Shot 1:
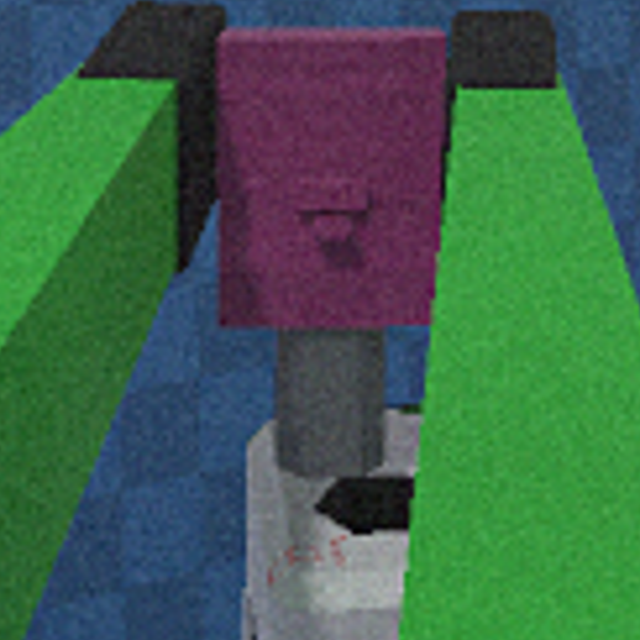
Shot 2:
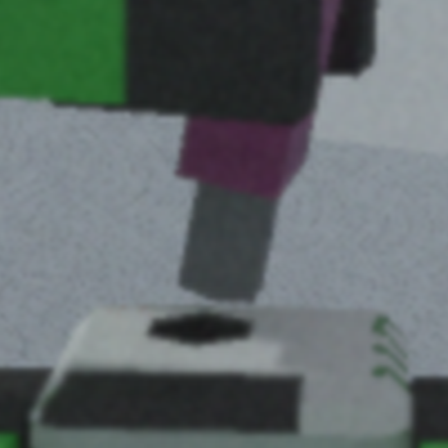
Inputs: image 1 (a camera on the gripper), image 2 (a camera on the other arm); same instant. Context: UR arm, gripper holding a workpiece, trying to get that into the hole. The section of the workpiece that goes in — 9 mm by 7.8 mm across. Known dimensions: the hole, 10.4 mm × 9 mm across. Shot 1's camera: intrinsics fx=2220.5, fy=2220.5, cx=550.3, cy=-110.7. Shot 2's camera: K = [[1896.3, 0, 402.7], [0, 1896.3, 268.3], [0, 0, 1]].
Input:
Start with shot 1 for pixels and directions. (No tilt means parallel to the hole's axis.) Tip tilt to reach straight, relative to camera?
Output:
11° away from the camera.
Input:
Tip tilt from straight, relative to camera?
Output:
11° toward the camera.
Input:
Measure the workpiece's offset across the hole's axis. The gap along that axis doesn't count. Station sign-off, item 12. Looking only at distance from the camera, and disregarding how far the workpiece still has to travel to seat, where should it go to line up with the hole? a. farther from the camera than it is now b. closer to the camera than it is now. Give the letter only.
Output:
b
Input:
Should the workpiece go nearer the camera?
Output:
Yes
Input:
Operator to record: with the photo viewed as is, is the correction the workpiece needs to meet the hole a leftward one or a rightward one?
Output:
Rightward
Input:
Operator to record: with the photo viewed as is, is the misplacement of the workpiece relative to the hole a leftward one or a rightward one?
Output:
Leftward
